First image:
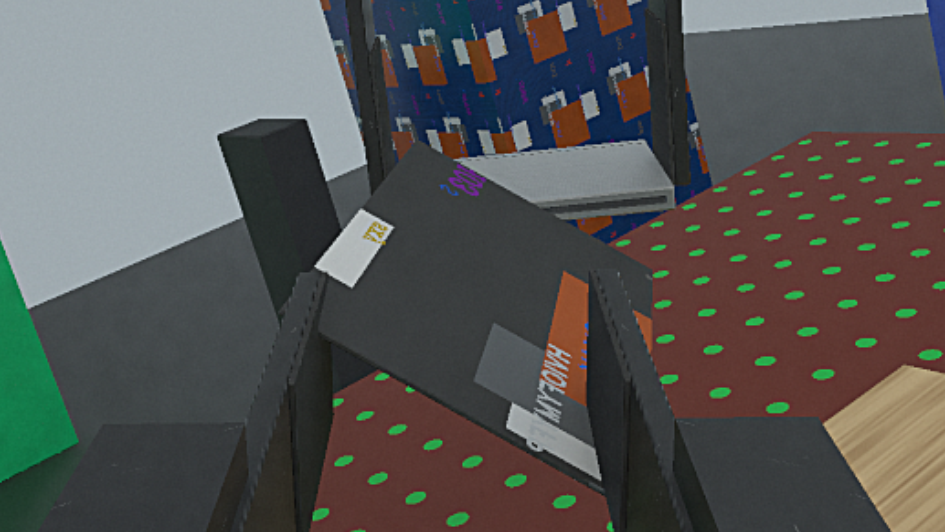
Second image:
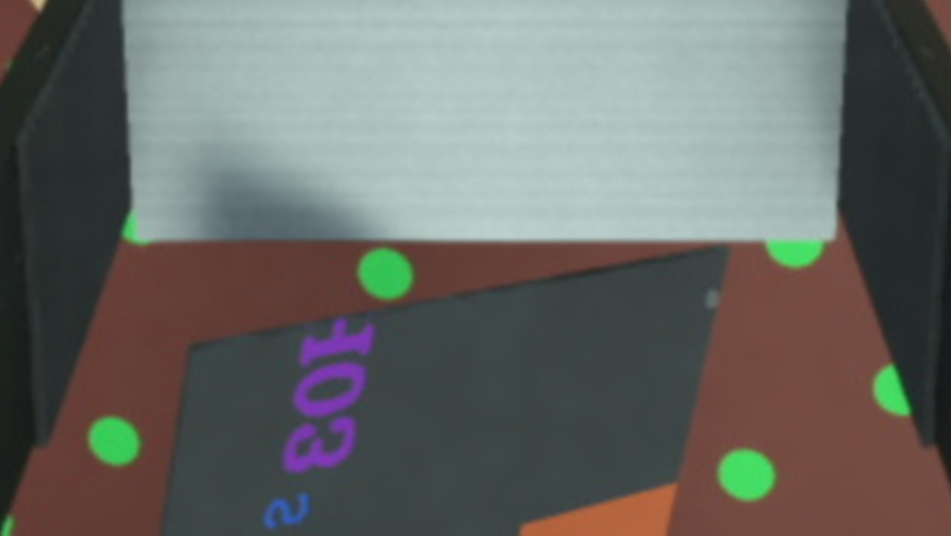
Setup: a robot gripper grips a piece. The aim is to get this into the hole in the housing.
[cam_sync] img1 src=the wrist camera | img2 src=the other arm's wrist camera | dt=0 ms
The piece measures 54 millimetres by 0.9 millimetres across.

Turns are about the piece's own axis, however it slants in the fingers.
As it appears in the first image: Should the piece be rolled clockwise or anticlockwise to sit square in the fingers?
Anticlockwise

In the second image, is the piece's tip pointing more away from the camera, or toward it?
Toward

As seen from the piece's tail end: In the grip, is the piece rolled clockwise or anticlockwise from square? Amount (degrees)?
28 deg clockwise
